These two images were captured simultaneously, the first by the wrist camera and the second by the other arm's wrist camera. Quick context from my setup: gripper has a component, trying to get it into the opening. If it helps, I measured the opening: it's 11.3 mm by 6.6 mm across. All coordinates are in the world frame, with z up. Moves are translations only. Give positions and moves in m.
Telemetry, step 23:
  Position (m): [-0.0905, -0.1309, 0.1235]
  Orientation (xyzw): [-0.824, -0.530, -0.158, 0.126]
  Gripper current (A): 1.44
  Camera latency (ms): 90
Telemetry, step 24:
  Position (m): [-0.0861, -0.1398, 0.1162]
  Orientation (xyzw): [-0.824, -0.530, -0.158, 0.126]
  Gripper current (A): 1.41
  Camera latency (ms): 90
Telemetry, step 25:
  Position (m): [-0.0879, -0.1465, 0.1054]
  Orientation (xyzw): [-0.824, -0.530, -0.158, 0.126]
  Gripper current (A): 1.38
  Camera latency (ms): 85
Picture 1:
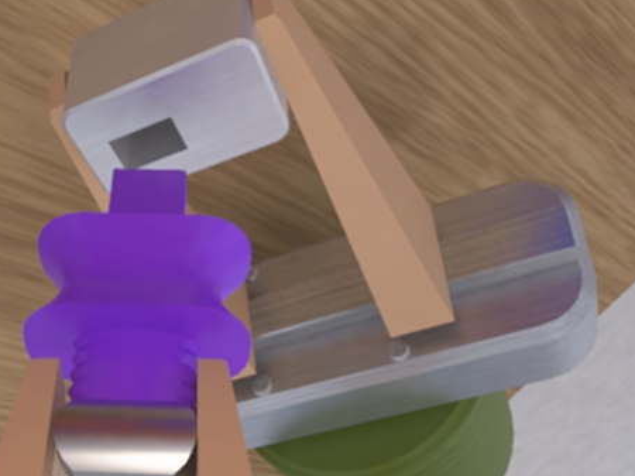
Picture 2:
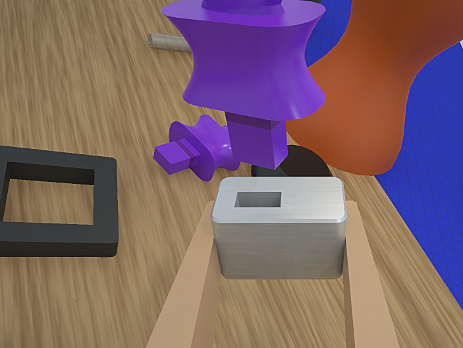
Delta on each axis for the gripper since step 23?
[0.0026, -0.0156, -0.0181]

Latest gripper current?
1.38 A

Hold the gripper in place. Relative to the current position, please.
[0.0000, 0.0000, 0.0000]
